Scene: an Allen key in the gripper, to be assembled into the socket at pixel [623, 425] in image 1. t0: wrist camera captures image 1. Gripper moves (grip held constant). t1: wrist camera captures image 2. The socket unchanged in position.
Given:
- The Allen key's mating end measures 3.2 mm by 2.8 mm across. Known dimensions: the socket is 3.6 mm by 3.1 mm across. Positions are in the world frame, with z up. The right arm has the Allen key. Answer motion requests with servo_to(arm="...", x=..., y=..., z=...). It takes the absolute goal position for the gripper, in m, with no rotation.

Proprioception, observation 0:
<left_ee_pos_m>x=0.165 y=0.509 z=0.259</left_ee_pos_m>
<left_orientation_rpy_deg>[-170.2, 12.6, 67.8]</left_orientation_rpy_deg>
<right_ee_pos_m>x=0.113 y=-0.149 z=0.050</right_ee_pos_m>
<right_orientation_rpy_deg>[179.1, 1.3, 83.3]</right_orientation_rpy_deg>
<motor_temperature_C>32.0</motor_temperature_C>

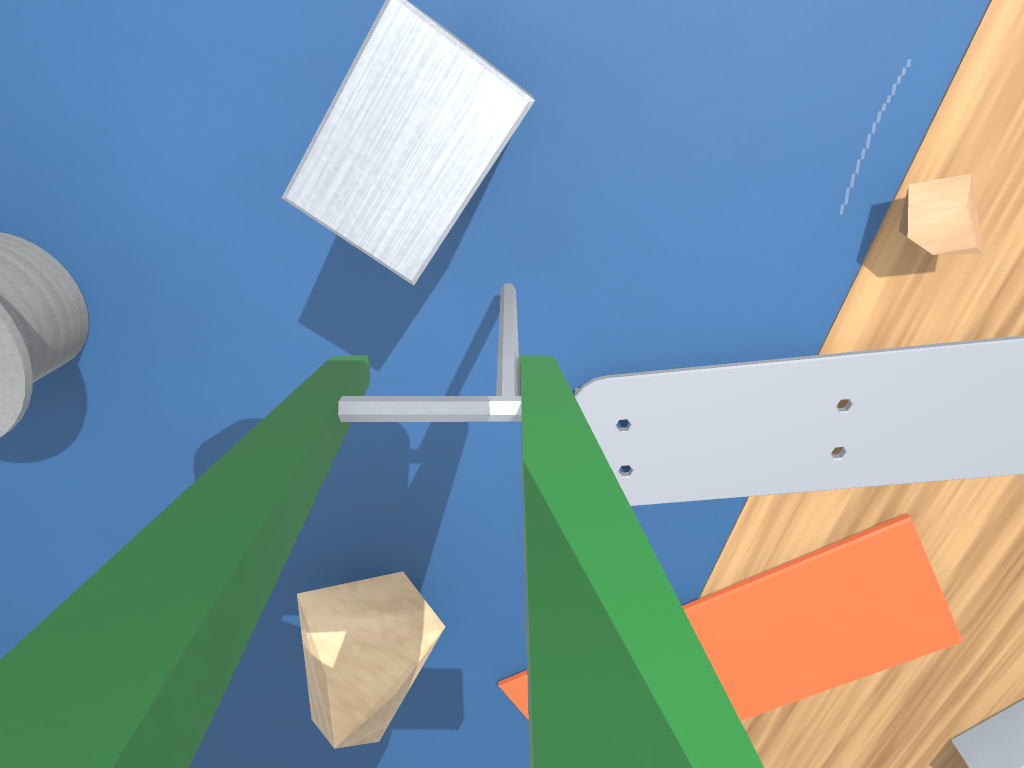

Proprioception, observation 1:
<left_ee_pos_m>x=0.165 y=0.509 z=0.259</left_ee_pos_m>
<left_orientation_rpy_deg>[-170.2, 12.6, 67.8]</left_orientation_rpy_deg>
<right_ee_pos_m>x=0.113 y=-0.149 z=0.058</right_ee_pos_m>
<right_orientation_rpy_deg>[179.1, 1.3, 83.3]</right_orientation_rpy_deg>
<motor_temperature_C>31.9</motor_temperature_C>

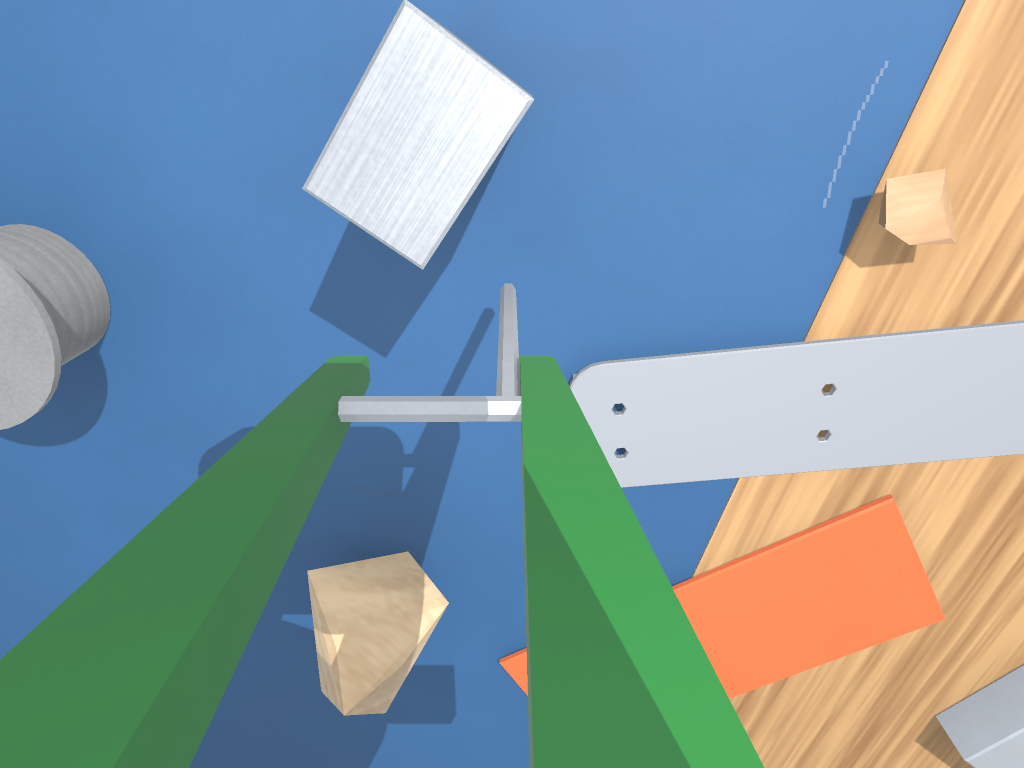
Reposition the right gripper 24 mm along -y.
servo_to(arm="right", x=0.113, y=-0.173, z=0.058)
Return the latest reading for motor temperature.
31.9 C
